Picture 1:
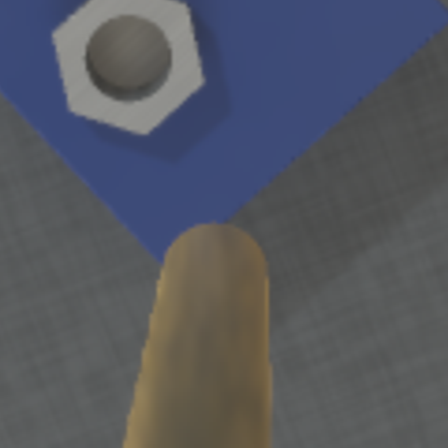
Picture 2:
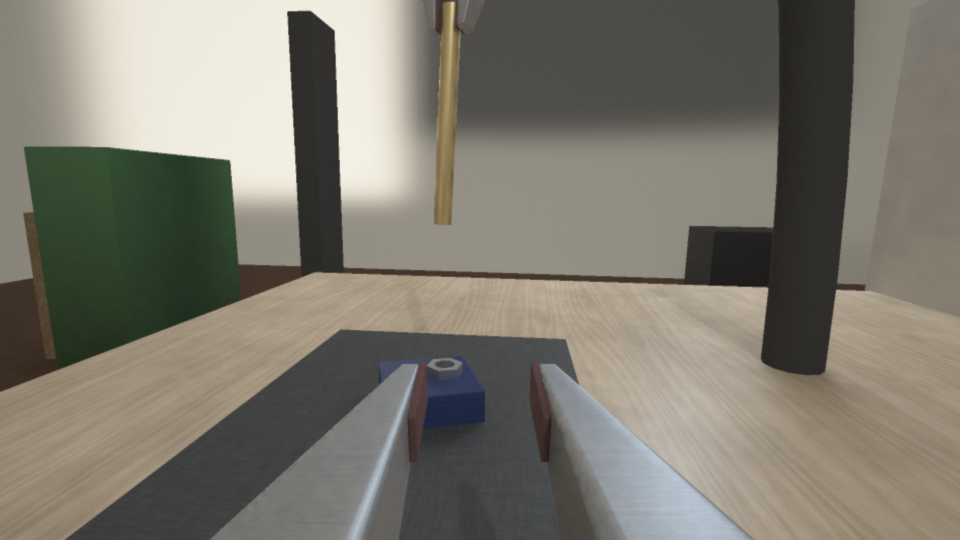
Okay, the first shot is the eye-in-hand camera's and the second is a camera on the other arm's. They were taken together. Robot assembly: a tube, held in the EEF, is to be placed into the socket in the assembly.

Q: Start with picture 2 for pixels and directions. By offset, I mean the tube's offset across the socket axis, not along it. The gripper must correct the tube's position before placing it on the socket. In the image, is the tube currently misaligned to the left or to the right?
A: To the left
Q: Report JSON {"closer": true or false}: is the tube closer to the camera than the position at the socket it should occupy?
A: {"closer": false}
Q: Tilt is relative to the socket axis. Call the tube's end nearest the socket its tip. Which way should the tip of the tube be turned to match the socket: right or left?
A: Right
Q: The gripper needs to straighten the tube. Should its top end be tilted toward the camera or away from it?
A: away
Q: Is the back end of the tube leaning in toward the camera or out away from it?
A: toward
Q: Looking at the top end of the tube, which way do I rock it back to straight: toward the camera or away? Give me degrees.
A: Away from the camera, 2°
